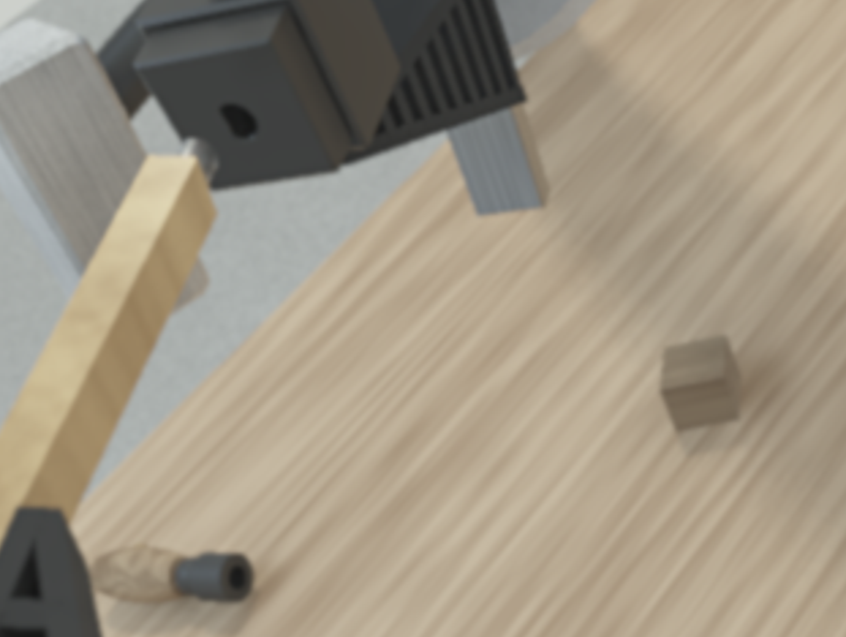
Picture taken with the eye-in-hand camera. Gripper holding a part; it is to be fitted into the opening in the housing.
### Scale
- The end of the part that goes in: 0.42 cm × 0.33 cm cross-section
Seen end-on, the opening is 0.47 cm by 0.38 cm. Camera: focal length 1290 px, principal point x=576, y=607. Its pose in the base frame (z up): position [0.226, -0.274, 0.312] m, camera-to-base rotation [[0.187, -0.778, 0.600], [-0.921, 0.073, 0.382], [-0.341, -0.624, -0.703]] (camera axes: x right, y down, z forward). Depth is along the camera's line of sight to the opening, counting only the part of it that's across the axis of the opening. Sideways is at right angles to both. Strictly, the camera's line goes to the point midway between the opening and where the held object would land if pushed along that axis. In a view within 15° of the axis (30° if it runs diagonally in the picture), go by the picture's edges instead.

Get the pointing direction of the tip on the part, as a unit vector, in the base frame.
[1.00, 0.00, 0.07]
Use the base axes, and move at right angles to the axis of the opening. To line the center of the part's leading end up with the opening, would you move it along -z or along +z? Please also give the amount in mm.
-z, 2 mm
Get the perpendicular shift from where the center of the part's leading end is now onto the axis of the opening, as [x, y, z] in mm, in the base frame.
[0.2, -0.2, -2.3]
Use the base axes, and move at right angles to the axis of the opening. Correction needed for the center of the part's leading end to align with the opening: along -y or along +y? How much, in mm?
0 mm
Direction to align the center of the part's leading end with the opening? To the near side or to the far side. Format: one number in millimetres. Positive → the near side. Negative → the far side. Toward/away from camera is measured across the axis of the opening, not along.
-1
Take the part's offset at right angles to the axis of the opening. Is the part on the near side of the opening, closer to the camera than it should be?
Yes
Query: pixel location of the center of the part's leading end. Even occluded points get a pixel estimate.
x=199, y=154
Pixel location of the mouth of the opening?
x=237, y=121
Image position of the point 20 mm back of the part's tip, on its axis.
x=137, y=276
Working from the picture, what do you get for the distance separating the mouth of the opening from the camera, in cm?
16.5 cm
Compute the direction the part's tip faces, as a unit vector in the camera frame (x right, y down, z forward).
[0.16, -0.82, 0.55]
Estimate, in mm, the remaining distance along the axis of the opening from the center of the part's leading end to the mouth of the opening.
9 mm
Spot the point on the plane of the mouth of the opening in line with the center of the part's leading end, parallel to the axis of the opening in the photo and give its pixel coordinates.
x=224, y=104
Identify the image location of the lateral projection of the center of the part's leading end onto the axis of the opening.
x=213, y=171
